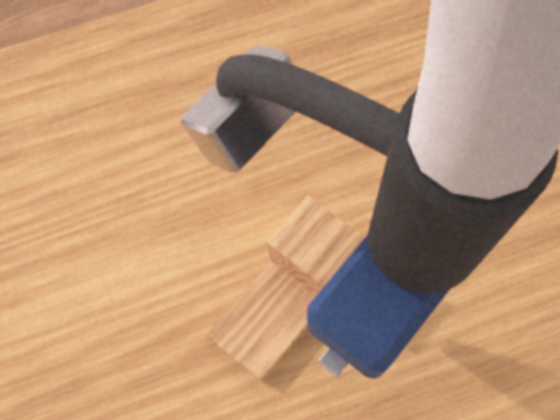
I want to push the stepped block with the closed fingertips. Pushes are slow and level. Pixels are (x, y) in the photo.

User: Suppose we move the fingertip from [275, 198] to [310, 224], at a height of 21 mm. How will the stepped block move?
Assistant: It slides, and turns clockwise by about 15° (seen from above).
